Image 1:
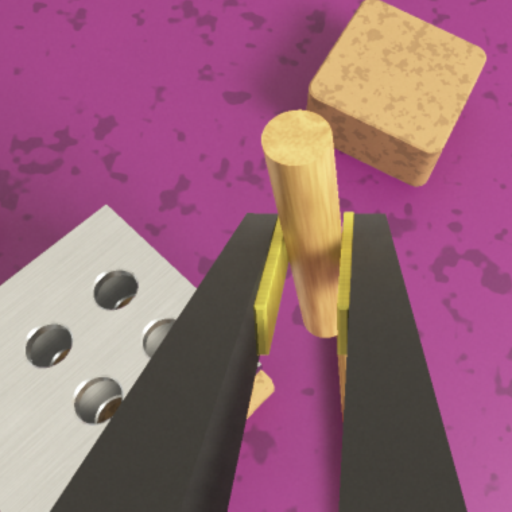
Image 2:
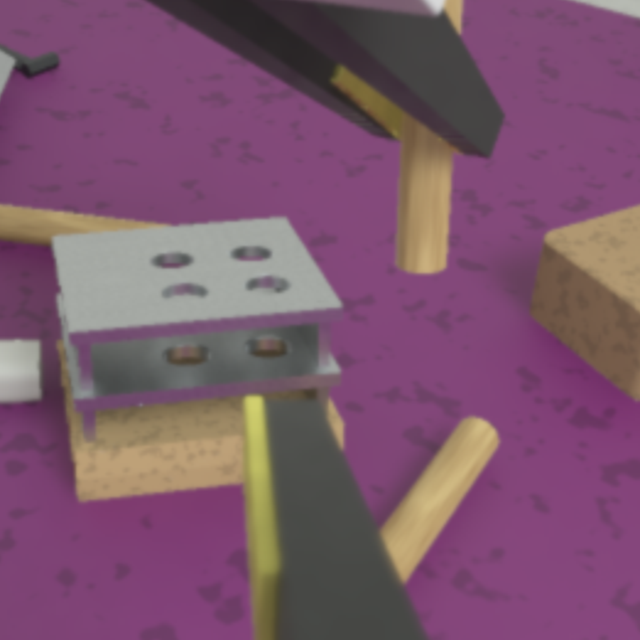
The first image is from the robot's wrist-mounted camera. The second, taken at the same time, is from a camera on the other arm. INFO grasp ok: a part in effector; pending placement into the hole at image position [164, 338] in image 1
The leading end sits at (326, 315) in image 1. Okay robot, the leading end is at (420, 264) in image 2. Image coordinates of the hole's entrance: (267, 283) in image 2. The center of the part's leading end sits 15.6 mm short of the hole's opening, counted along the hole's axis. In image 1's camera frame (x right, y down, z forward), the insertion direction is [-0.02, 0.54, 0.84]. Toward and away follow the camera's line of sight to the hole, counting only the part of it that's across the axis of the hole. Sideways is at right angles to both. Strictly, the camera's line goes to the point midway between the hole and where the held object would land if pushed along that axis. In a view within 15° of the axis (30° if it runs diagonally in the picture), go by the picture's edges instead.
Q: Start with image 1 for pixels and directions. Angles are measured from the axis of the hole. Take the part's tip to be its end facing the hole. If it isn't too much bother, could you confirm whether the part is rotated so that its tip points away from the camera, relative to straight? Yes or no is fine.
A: No
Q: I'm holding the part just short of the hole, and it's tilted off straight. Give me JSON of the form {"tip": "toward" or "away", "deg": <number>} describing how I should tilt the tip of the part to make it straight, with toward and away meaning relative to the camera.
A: {"tip": "away", "deg": 2}
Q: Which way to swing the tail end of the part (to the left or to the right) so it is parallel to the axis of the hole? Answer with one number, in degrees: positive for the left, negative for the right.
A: -1
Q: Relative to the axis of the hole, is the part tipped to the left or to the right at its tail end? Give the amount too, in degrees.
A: 1 degree left
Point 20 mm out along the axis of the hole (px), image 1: (144, 308)
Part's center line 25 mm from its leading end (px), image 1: (318, 267)
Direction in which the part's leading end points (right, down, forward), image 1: [0.01, 0.56, 0.83]
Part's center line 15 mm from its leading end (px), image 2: (423, 200)
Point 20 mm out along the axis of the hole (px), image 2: (267, 208)
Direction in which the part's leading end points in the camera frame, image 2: [0.02, 0.91, 0.42]
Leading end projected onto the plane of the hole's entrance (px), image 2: (417, 326)
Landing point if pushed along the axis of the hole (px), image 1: (328, 338)
